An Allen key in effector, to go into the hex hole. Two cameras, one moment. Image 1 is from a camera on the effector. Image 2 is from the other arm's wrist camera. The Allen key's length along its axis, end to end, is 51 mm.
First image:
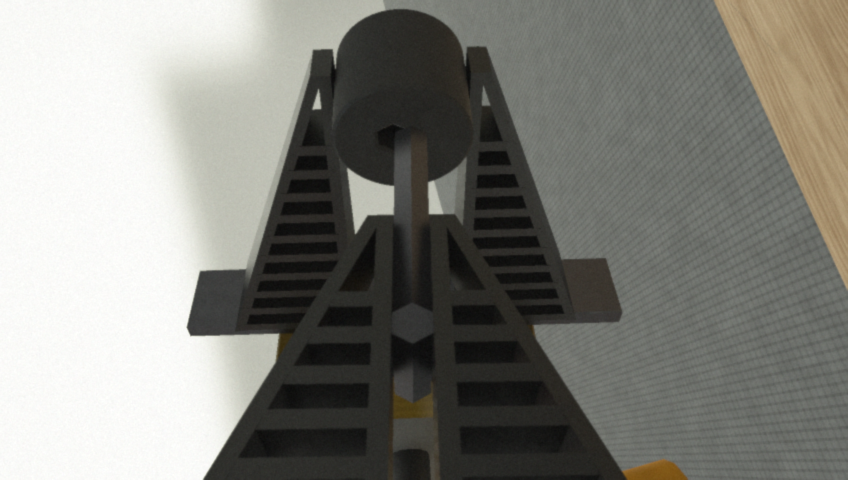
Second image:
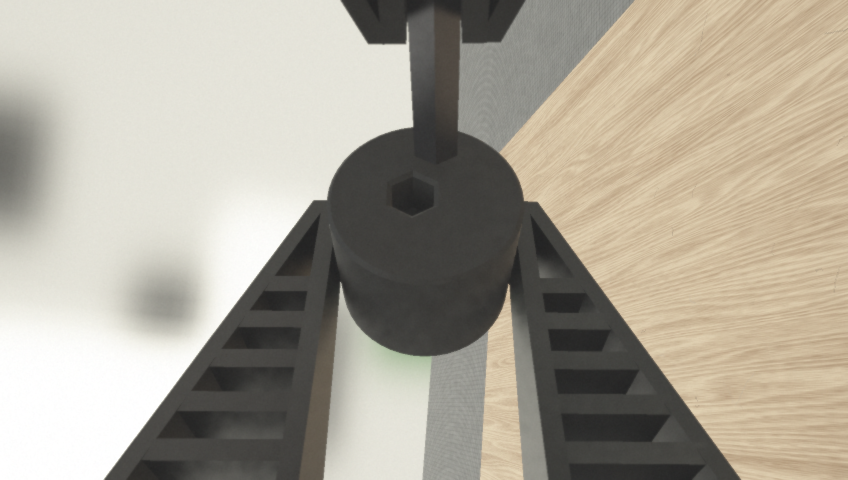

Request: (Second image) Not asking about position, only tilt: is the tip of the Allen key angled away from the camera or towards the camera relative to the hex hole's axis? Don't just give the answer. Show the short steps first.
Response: Tip at [435, 148]
20 mm back along its center line: [434, 40]
If it were straight, that would be at [438, 45]
The difference has a component of 4.8 px away from the camera
At about 5.2 px/mm, that's 4.8 / 5.2 = 0.9 mm
Its tail end leans asin(0.9 / 20) = 3° that way, so its tip points towards the camera
Answer: towards
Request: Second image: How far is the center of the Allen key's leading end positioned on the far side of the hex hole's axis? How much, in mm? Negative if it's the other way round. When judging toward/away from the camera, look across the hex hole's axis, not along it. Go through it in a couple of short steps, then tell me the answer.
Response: The second image: tip at [435, 148], hex hole at [412, 193]
The first image: tip at [410, 138], hex hole at [393, 139]
Let g be the gap along the axis, d the offset away from the second image's camera, and s the offset to the right in the second image
s ≈ 3.6 mm
In the second image it looks 6.8 mm out along the axis: 0.61 g + 0.79 d - 0.02 s = 6.8
In the first image it looks -0.2 mm out along the axis: 0.7 g - 0.72 d - 0.01 s = -0.2
Solving: g = 4.9 mm, d = 4.9 mm
Answer: 4.9
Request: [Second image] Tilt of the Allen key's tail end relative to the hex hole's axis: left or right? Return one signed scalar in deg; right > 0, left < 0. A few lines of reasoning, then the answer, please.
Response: Tip at [435, 148]
20 mm back along its center line: [434, 40]
If it were straight, that would be at [438, 45]
The difference has a component of 4.0 px left
At about 7.77 px/mm, that's 4.0 / 7.77 = 0.5 mm
Its tail end leans asin(0.5 / 20) = 1° that way, so its tip points right
Answer: -1
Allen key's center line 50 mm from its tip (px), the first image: [412, 350]
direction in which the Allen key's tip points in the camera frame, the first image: [-0.02, -0.77, 0.64]
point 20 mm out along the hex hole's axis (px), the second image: [410, 99]
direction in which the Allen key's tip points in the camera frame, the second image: [0.02, 0.59, 0.81]
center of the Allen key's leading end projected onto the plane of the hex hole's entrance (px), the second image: [435, 169]
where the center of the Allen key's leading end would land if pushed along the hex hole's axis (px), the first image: [410, 122]
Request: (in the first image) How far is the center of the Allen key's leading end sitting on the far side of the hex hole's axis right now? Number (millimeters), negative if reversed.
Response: -4.9
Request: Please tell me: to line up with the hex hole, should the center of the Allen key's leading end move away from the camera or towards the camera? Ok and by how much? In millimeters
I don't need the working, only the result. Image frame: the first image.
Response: away, 4.9 mm
